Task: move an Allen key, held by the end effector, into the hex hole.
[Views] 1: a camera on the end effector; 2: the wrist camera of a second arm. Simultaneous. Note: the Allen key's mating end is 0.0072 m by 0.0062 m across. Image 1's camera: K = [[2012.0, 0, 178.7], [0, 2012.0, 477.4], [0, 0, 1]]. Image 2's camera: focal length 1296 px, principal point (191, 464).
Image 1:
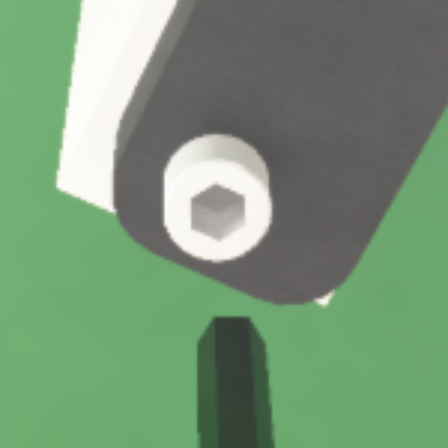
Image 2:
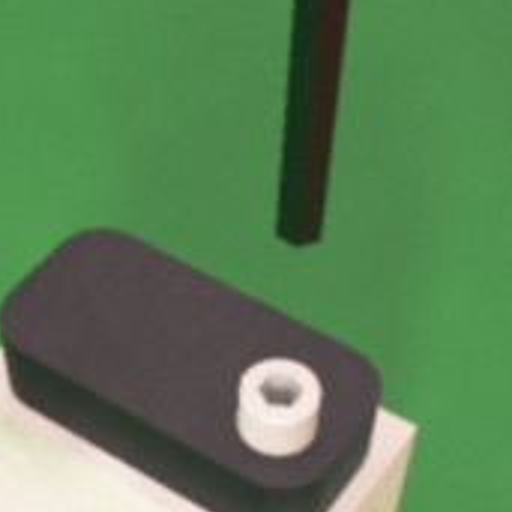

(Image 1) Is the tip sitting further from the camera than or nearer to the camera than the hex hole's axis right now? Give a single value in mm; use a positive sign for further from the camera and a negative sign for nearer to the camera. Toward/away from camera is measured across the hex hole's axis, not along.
0
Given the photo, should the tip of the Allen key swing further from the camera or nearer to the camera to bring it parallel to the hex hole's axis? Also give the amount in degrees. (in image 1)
0°
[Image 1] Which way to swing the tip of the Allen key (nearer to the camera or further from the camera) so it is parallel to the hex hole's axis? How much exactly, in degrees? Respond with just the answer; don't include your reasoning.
0°
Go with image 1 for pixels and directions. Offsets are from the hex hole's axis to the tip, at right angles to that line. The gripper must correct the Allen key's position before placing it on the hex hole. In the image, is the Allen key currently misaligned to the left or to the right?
To the right
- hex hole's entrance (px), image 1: (217, 212)
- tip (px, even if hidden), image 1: (231, 342)
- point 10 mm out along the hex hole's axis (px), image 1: (219, 246)
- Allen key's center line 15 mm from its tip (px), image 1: (234, 410)
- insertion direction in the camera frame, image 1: [0.00, -0.50, 0.87]
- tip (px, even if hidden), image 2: (299, 231)
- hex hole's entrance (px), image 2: (280, 389)
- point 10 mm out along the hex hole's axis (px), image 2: (284, 348)
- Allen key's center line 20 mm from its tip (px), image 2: (310, 114)
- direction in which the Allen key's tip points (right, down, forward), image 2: [0.00, 0.57, 0.82]
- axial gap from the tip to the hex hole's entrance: 34 mm
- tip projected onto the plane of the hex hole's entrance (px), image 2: (283, 385)
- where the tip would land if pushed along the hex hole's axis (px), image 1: (224, 215)
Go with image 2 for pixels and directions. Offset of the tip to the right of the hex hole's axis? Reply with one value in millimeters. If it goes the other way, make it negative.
0
